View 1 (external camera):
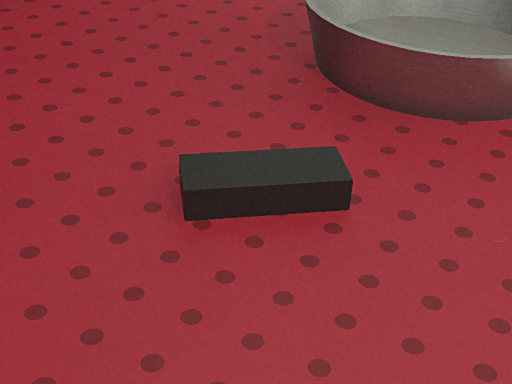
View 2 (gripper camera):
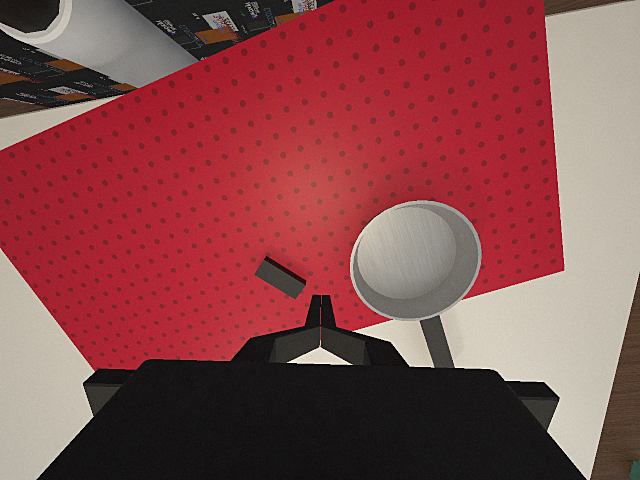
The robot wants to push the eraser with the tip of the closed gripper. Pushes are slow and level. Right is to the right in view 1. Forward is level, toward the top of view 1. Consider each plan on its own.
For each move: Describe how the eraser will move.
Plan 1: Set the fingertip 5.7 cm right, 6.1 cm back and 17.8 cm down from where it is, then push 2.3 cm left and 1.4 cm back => It slides along with almost no turn.
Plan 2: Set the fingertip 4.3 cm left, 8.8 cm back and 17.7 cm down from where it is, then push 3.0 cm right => It slides along with almost no turn.
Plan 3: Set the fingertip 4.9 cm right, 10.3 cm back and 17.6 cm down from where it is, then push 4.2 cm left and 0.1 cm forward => It slides along with almost no turn.
